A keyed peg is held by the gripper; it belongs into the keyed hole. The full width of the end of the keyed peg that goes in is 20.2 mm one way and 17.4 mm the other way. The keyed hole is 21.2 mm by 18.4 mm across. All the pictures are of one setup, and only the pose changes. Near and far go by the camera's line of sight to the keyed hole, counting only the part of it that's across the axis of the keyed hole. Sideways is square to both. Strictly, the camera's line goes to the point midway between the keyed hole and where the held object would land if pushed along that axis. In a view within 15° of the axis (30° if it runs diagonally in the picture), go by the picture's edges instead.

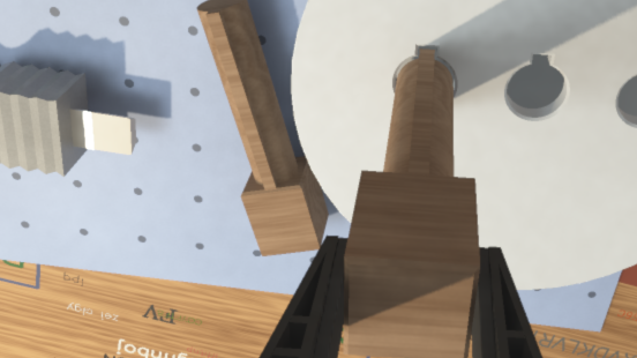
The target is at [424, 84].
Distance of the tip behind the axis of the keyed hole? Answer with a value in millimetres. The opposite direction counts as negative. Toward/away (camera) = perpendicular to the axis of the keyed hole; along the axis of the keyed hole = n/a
0.0
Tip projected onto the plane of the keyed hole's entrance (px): [424, 84]
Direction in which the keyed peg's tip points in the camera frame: [0.03, -0.51, 0.86]
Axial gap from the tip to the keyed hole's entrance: 0.2 mm

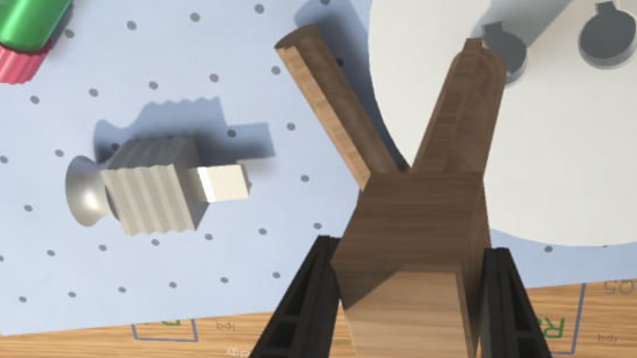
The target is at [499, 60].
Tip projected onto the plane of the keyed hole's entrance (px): [477, 60]
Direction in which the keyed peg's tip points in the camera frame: [0.19, -0.55, 0.81]
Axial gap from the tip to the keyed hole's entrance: 10.0 mm

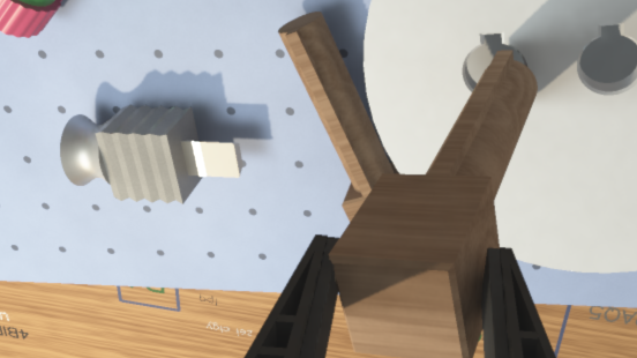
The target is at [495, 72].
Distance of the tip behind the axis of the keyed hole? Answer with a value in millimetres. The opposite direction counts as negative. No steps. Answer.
2.2
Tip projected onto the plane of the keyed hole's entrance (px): [509, 80]
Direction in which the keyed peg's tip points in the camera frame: [0.29, -0.50, 0.81]
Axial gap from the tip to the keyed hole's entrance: 4.4 mm

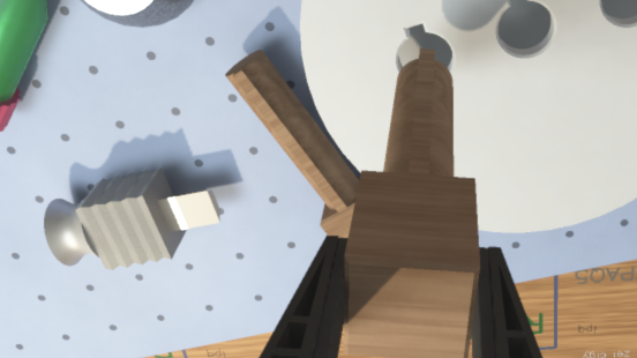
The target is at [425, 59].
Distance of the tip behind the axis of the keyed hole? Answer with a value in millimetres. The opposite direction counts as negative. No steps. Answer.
-0.2
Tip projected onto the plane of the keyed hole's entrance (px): [424, 59]
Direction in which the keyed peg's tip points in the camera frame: [0.03, -0.51, 0.86]
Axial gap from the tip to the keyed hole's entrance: 22.3 mm

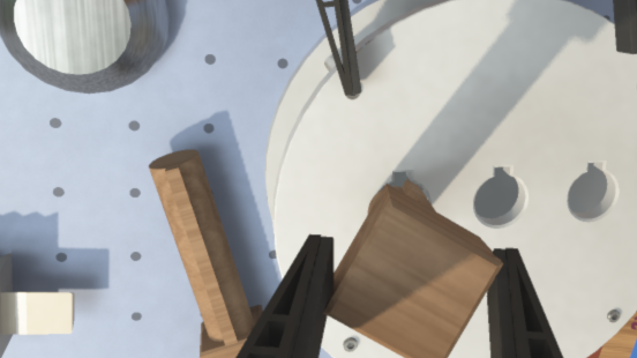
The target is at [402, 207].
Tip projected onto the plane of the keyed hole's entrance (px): [392, 209]
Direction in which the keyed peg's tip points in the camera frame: [-0.08, -0.07, 0.99]
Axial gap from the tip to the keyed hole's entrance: 3.5 mm

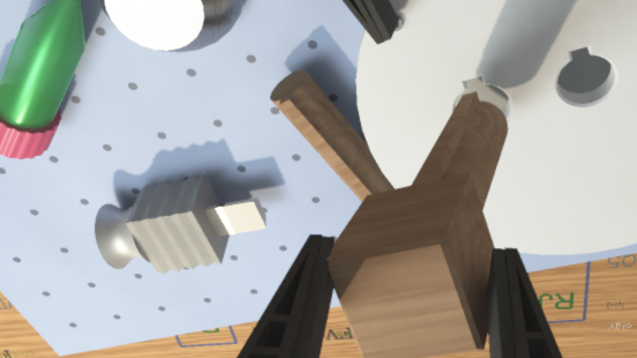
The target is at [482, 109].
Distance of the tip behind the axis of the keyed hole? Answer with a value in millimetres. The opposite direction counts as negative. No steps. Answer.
-3.1
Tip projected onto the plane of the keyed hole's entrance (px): [477, 102]
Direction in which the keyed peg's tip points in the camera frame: [0.21, -0.37, 0.91]
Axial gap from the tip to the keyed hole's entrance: 14.0 mm

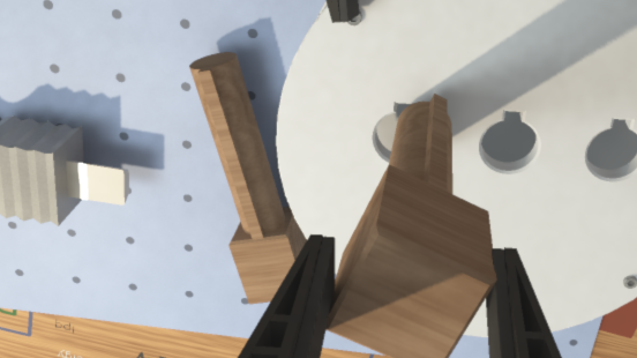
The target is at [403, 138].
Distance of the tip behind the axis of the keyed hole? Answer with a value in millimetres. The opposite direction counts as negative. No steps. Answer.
-6.3
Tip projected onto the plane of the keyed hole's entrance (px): [424, 123]
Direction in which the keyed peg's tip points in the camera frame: [0.03, -0.37, 0.93]
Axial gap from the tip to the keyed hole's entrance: 3.5 mm

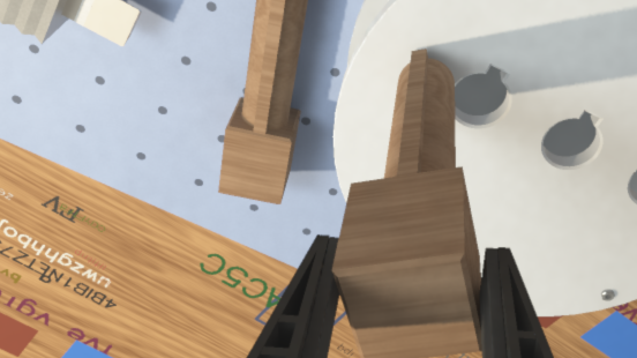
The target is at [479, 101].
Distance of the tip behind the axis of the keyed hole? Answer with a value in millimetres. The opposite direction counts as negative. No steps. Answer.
-8.0
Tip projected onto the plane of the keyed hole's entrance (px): [426, 81]
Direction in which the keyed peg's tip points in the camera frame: [0.03, -0.51, 0.86]
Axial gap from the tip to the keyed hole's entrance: 1.9 mm
